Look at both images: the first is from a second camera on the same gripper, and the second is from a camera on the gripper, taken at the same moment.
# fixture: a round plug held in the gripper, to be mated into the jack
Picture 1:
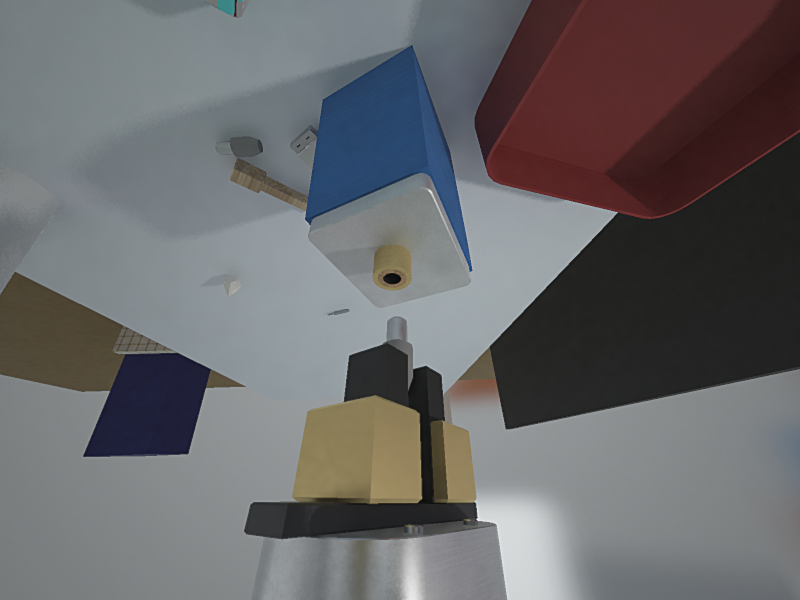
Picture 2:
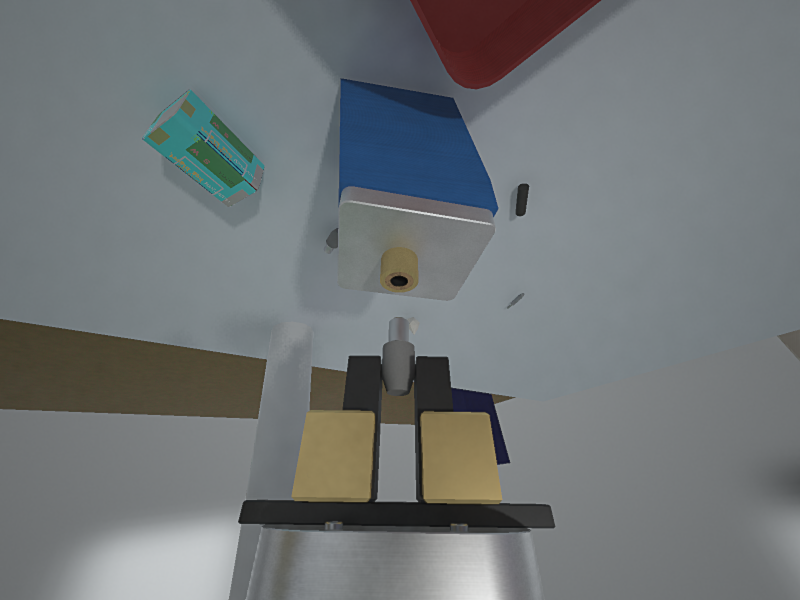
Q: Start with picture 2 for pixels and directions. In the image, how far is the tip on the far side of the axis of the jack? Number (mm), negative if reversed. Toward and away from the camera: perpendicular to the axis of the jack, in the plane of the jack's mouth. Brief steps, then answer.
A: Picture 2: tip at (399, 320), jack at (399, 281)
Picture 1: tip at (397, 319), jack at (392, 278)
Let g be the gap along the axis, d the offset away from picture 2's camera, and s the offset to the right in picture 2
s ≈ 0.2 mm
In picture 2 it looks 18.4 mm out along the axis: 0.79 g + 0.62 d = 18.4
In picture 1 it looks 3.0 mm across the axis (right is positive): -0.78 d + 0.62 s = 3.0
Solving: g = 26.2 mm, d = -3.7 mm
Answer: -3.7
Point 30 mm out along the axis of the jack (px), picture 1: (390, 328)
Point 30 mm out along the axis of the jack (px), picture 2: (398, 331)
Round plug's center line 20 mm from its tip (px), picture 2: (398, 360)
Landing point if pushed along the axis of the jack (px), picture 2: (399, 277)
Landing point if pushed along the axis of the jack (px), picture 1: (397, 276)
